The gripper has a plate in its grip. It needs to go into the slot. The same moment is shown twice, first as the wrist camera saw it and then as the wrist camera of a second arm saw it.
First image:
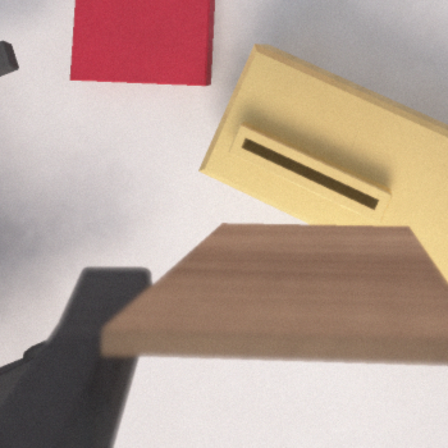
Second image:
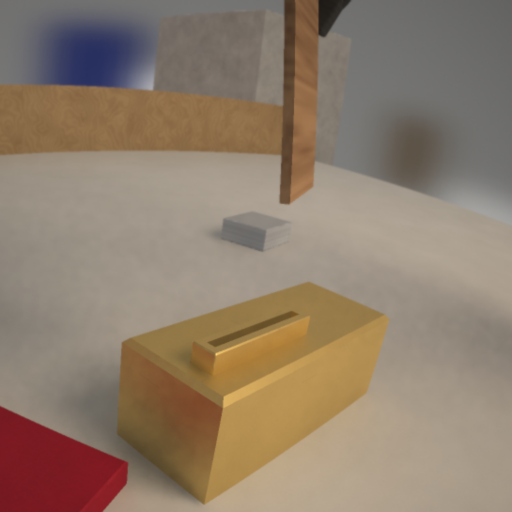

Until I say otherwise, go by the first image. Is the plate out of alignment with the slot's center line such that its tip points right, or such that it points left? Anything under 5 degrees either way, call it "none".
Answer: none
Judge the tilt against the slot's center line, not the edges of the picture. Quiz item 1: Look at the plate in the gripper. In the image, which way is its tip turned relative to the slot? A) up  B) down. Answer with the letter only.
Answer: B
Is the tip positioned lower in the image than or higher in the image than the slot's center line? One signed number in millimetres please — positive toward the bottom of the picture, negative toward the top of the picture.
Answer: 4.2
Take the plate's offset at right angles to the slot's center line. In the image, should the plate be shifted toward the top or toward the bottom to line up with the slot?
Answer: Toward the top
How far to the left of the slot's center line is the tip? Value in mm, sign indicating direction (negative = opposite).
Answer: -3.4
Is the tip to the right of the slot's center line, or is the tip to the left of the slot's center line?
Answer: Right
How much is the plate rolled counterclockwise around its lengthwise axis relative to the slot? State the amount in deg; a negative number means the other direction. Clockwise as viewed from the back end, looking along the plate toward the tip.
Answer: 24
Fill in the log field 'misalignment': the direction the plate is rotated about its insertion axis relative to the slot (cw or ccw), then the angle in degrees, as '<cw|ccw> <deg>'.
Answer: ccw 24
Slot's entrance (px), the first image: [309, 173]
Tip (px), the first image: [314, 230]
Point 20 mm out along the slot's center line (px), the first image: [304, 189]
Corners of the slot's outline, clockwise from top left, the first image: [245, 137], [379, 199], [374, 210], [240, 147]
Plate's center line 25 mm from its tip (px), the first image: [310, 254]
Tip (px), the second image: [298, 194]
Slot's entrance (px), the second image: [257, 327]
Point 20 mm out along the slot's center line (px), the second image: [269, 262]
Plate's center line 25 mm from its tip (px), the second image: [302, 102]
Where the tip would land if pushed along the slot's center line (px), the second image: [273, 326]
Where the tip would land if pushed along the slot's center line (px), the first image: [321, 189]
